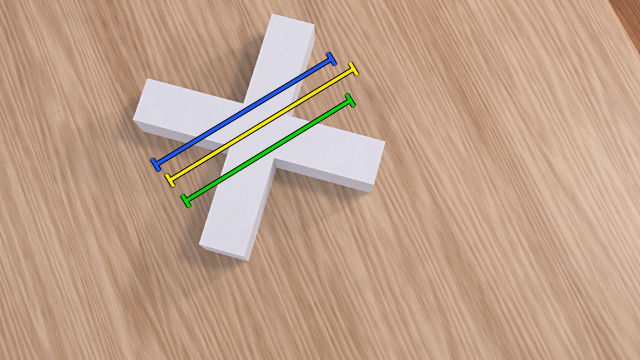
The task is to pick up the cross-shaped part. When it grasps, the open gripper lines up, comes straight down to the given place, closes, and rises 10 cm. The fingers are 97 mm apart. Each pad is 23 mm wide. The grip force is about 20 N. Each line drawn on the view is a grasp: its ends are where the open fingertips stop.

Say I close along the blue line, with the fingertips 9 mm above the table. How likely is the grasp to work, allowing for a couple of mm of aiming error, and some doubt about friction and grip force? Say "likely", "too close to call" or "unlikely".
likely
